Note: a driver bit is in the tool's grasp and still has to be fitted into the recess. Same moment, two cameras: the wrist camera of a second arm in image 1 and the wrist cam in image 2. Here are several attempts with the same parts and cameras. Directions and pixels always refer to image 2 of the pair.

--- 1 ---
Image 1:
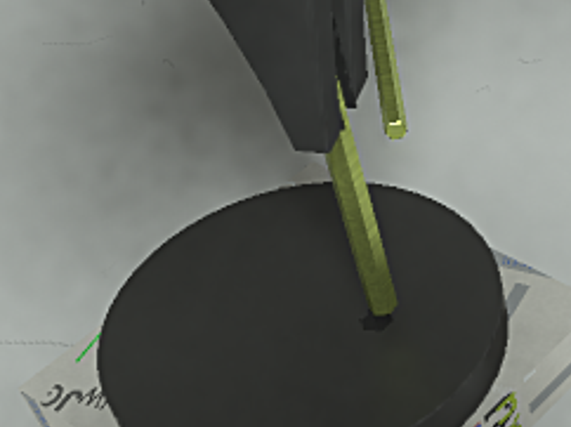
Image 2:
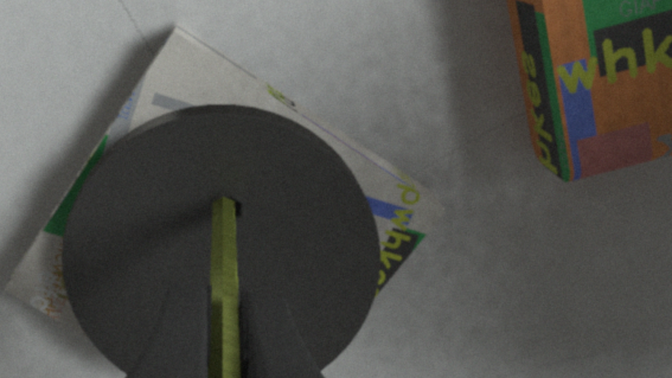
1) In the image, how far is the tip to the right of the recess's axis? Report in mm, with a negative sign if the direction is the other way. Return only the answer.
-1.0
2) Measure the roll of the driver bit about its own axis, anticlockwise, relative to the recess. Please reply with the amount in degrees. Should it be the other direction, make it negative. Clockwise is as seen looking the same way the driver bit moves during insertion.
+9
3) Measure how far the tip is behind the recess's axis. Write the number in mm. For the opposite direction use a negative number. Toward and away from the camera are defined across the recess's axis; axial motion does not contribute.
-1.3
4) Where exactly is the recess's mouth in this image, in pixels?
[229, 209]

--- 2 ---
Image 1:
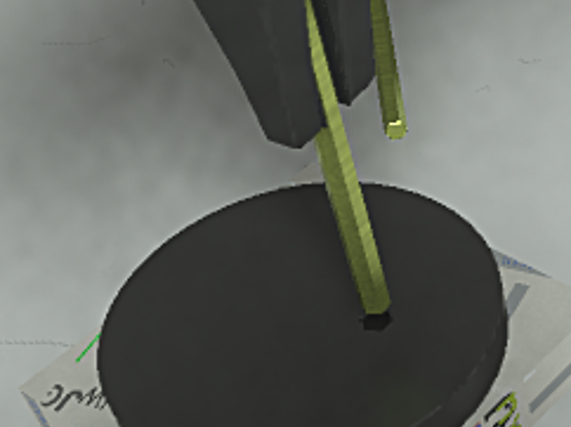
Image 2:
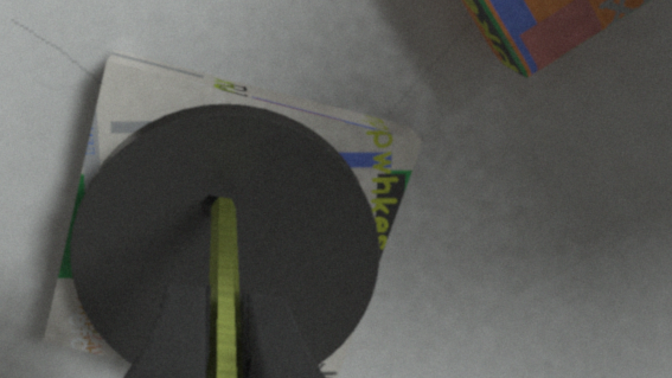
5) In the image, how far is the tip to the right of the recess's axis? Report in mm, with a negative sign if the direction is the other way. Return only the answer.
+2.3
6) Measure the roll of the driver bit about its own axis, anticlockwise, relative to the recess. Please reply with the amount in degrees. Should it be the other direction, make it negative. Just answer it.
+7
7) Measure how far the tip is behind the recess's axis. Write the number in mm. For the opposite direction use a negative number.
-2.6
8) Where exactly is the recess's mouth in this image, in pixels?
[212, 207]

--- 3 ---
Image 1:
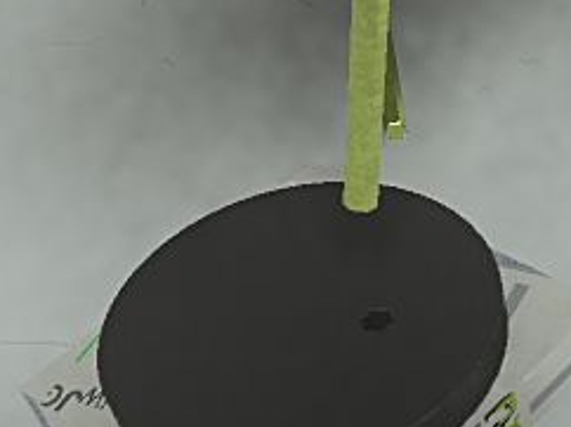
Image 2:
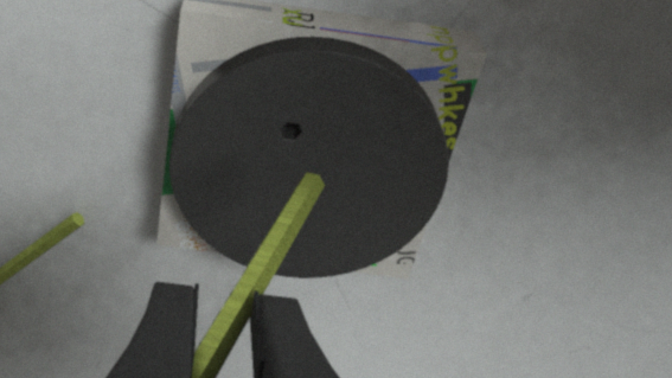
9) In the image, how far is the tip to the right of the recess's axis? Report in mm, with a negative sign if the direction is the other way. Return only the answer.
+3.8
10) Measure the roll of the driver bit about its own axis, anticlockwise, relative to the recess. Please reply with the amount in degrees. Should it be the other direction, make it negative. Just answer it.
+9
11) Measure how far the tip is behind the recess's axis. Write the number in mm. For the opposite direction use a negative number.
-6.2
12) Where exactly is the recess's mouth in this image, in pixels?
[291, 132]

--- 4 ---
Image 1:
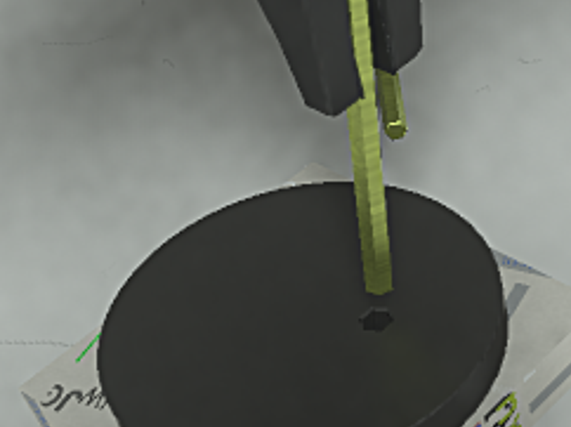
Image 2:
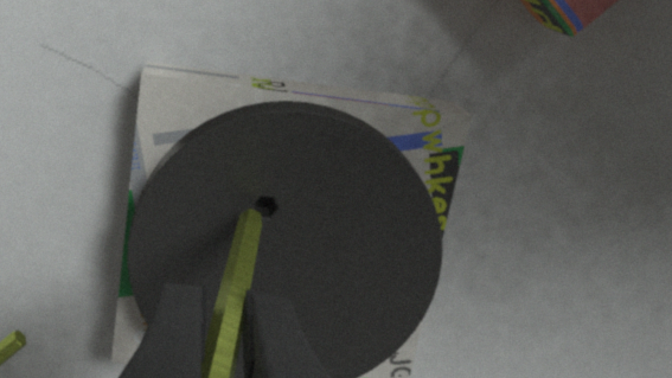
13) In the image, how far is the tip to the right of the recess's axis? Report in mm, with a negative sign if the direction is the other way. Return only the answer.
-3.0
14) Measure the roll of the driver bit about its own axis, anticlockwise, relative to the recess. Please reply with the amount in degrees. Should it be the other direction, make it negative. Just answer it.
-16
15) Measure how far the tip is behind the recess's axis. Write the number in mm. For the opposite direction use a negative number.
+0.2
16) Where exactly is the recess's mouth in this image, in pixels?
[265, 208]

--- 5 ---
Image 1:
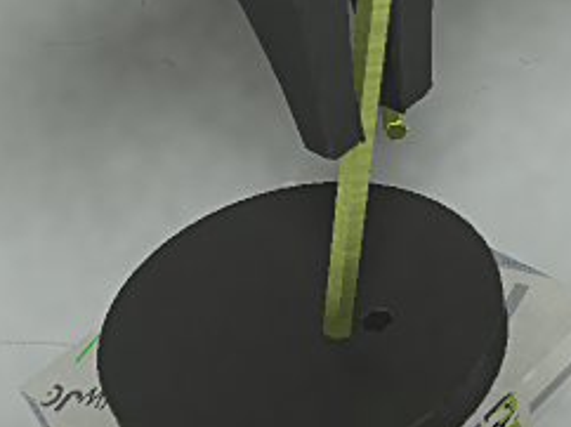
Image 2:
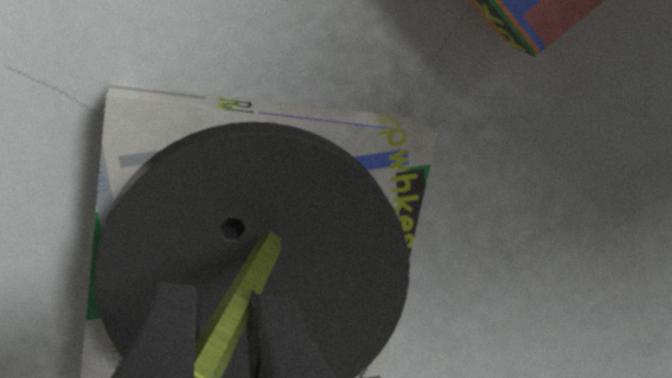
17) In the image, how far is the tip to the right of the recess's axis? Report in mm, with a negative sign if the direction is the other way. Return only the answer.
+6.8
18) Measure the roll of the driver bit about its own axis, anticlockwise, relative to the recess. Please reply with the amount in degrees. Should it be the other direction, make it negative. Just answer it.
-20
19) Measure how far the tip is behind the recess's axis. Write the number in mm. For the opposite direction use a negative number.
+2.4
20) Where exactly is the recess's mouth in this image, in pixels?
[232, 229]

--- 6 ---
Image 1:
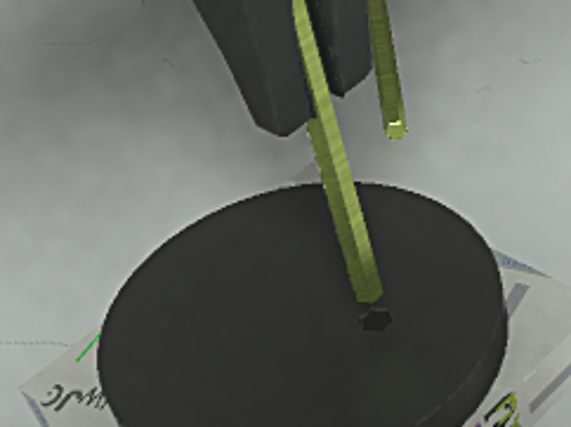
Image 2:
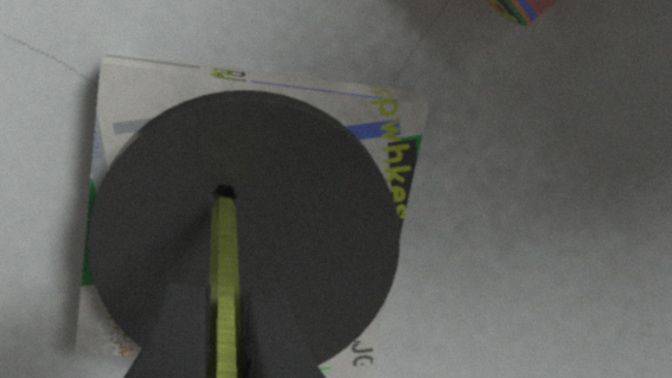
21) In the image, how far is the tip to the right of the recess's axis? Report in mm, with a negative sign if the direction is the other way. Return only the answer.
0.0
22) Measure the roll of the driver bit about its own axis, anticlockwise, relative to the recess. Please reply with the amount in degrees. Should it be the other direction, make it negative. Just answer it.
0
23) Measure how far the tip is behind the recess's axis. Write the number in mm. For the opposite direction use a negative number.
0.0
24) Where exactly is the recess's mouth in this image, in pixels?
[223, 196]
